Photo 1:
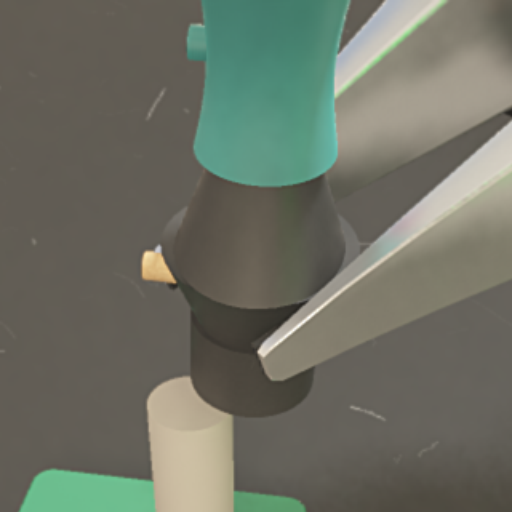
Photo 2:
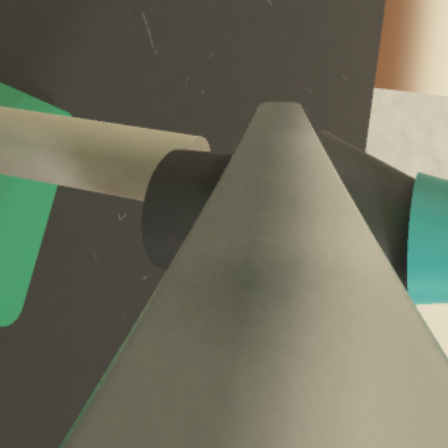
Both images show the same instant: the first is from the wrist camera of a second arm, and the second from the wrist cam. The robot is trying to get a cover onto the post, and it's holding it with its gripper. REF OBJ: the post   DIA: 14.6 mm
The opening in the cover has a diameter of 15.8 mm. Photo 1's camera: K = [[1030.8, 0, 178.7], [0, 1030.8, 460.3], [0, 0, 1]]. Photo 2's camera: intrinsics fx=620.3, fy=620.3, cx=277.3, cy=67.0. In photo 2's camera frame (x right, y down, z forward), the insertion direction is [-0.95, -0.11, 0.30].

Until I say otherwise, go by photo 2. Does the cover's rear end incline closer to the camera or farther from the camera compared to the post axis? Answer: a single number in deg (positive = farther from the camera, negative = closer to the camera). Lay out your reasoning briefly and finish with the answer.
If it were straight, the cover would be seen about 65° from end-on
It's seen about 62° from end-on
Its rear end leans 65 - 62 = 3° closer to the camera, so its leading end points farther from the camera
Answer: -3
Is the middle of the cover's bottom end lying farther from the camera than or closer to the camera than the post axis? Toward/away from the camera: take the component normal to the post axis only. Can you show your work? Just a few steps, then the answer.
Photo 2: leading end at [171, 207], post at [195, 172]
Photo 1: leading end at [251, 376], post at [189, 403]
Let g be the gap along the axis, d the offset away from photo 2's camera, and s the offset downward in photo 2
s ≈ 7.2 mm
In photo 2 it looks -3.1 mm out along the axis: 0.92 g + 0.4 d - 0.01 s = -3.1
In photo 1 it looks 11.0 mm across the axis (right is positive): -0.99 d + 0.17 s = 11.0
Solving: g = 1.0 mm, d = -9.9 mm
Answer: closer
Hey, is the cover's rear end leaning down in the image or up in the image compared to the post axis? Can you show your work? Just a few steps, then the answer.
Leading end at [171, 207]
30 mm back along its center line: [331, 226]
If it were straight, that would be at [331, 238]
The difference has a component of 11.4 px up in the image
At about 6.14 px/mm, that's 11.4 / 6.14 = 1.9 mm
Its rear end leans asin(1.9 / 30) = 4° that way, so its leading end points down in the image
Answer: up
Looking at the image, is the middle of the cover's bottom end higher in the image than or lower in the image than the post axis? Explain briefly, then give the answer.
Leading end at [171, 207], post at [195, 172]
Gap along the axis ≈ 1.0 mm
Pushed straight on, it lands at [167, 206]
Its miss has a component of 38.3 px down in the image
Scale that way ≈ 5.33 px/mm
Offset = 38.3 / 5.33 = 7.2 mm
Answer: lower
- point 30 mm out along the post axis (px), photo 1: [182, 249]
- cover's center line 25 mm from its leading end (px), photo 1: [258, 256]
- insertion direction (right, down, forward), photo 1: [0.04, 0.73, 0.68]
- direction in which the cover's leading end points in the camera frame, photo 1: [0.01, 0.69, 0.73]
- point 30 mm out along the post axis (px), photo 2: [342, 197]
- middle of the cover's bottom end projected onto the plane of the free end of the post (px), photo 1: [251, 380]
